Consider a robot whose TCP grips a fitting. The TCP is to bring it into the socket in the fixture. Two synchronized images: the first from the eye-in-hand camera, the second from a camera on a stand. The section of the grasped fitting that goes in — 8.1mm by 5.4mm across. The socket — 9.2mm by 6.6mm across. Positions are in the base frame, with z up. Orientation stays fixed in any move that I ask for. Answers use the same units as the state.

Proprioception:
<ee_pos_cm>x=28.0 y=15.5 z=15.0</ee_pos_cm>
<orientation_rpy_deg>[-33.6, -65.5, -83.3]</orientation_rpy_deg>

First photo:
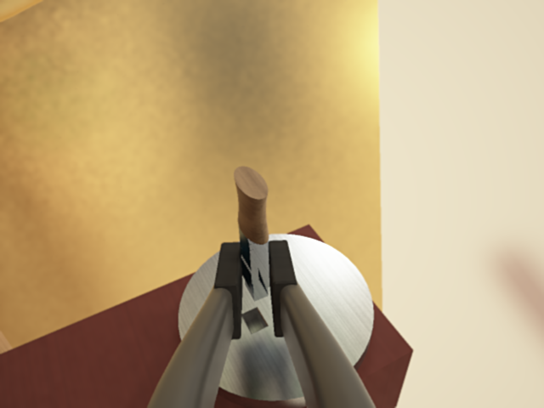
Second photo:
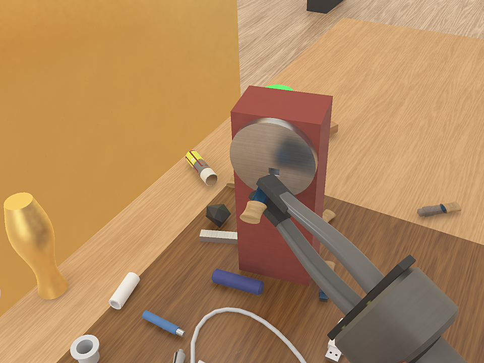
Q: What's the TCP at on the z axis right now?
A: 15.0 cm
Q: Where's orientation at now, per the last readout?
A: [-33.6, -65.5, -83.3]
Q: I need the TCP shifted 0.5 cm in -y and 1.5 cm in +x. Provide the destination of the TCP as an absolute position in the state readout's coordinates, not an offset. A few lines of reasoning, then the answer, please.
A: Now at x=28.0 y=15.5 z=15.0
Move by x=1.5 y=-0.5 z=0.0
x: 28.0 + 1.5 = 29.5
y: 15.5 - 0.5 = 15.0
z: 15.0 + 0.0 = 15.0
Answer: x=29.5 y=15.0 z=15.0
